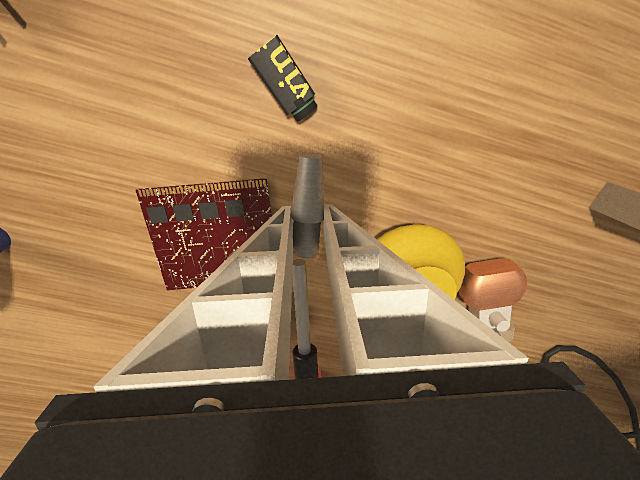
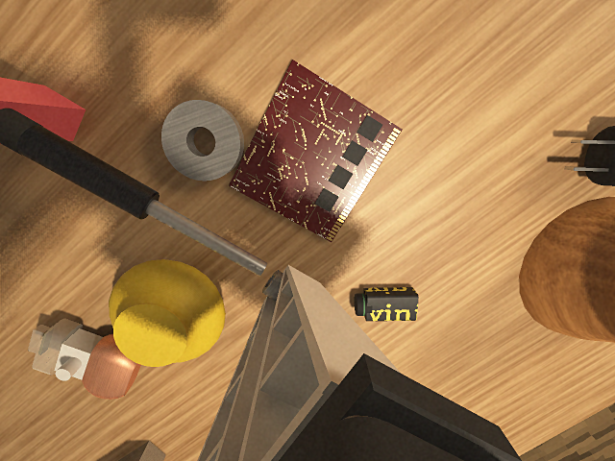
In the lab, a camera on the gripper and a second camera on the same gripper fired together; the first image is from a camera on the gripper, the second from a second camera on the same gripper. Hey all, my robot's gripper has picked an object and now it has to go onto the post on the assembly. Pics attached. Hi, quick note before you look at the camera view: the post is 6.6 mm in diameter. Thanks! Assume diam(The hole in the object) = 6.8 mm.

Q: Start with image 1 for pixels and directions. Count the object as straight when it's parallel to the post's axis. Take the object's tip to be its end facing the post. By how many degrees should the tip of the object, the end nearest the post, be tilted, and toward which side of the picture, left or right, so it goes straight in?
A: 6° to the right
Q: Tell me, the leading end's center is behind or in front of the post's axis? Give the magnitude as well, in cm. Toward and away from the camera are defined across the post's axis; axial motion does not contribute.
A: 0.0 cm
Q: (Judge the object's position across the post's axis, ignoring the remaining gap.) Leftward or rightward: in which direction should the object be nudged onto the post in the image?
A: Leftward
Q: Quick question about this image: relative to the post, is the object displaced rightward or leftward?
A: It's displaced rightward.
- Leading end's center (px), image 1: [305, 251]
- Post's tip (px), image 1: [298, 262]
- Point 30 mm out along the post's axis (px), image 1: [294, 199]
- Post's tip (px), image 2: [263, 269]
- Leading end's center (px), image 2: [270, 280]
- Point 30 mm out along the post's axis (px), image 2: [322, 302]
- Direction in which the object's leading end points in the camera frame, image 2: [-0.79, -0.60, -0.15]
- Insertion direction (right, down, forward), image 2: [-0.85, -0.51, -0.16]
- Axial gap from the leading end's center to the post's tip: 0.5 cm
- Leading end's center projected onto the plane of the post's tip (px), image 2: [259, 275]
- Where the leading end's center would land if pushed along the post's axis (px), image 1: [305, 261]
